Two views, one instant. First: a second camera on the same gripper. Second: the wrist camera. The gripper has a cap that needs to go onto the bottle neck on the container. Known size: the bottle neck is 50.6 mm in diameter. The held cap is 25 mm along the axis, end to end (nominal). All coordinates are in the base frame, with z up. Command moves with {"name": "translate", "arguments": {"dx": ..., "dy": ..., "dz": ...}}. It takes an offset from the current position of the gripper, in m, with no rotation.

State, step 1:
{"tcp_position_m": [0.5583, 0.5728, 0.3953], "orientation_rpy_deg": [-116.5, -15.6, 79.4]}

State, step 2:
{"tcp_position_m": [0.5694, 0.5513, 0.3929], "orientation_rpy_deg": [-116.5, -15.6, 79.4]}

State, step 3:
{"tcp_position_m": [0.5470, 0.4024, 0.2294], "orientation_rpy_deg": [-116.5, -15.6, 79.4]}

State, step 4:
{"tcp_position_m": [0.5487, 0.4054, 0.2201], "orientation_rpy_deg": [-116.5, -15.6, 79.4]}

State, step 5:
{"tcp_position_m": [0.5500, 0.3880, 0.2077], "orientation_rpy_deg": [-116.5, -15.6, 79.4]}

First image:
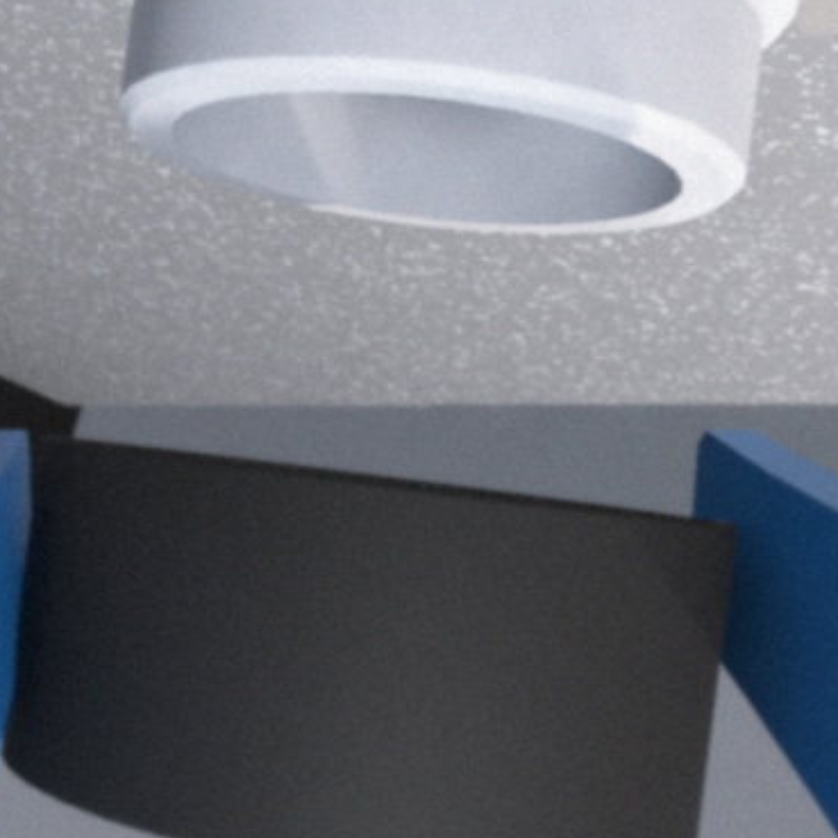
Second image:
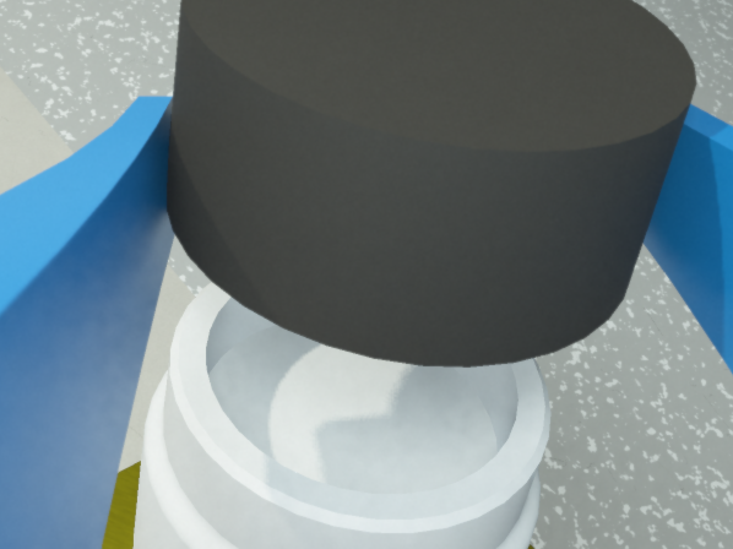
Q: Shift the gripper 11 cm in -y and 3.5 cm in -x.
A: {"name": "translate", "arguments": {"dx": -0.0350, "dy": -0.1100, "dz": 0.0000}}
